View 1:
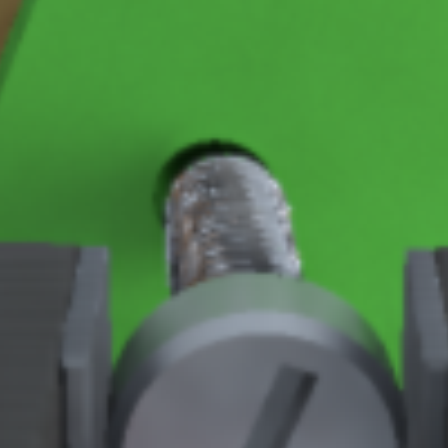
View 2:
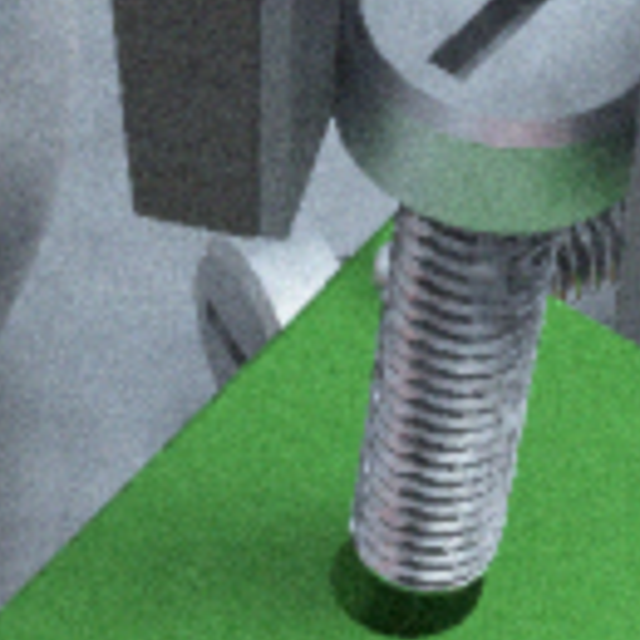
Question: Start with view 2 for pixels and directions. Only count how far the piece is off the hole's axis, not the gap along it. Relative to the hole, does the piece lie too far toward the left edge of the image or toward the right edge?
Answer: It lies too far toward the right edge.

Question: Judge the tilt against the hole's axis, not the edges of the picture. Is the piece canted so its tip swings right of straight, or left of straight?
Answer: Left

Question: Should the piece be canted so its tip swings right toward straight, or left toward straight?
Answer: Right
